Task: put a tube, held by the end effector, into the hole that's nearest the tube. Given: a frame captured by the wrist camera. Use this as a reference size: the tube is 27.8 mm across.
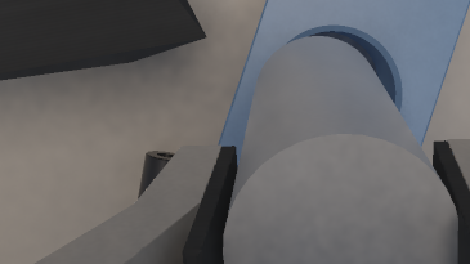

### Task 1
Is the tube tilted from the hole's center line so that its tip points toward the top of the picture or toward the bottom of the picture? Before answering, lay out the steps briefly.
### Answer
Tip at (316, 96)
50 mm back along its center line: (330, 174)
If it were straight, that would be at (328, 124)
The difference has a component of 50.6 px toward the bottom of the picture
At about 6.59 px/mm, that's 50.6 / 6.59 = 7.7 mm
Its back end leans asin(7.7 / 50) = 9° that way, so its tip points toward the top of the picture
Answer: up
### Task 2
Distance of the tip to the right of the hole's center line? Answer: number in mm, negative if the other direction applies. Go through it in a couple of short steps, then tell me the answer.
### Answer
Tip at (316, 96), hole at (333, 94)
Gap along the axis ≈ 9.0 mm
Pushed straight in, it lands at (315, 93)
Its miss has a component of 18.1 px to the left
Scale that way ≈ 4.23 px/mm
Offset = 18.1 / 4.23 = 4.3 mm
Answer: -4.3
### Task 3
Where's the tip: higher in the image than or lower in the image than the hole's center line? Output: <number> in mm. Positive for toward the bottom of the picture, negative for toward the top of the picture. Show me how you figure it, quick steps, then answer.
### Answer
Tip at (316, 96), hole at (333, 94)
Gap along the axis ≈ 9.0 mm
Pushed straight in, it lands at (315, 93)
Its miss has a component of 0.8 px toward the top of the picture
Scale that way ≈ 4.23 px/mm
Offset = 0.8 / 4.23 = 0.2 mm
Answer: -0.2
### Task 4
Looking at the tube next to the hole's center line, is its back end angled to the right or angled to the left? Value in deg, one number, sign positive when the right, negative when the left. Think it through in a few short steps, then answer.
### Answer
Tip at (316, 96)
50 mm back along its center line: (330, 174)
If it were straight, that would be at (328, 124)
The difference has a component of 1.6 px to the right
At about 6.6 px/mm, that's 1.6 / 6.6 = 0.2 mm
Its back end leans asin(0.2 / 50) = 0° that way
Answer: 0
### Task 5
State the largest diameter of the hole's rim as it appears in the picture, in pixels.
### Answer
127
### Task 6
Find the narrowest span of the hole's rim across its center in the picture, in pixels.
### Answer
125
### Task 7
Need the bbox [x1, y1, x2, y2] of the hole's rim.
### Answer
[270, 31, 396, 157]
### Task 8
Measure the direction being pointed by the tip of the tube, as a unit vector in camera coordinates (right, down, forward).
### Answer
[-0.04, -0.17, 0.98]
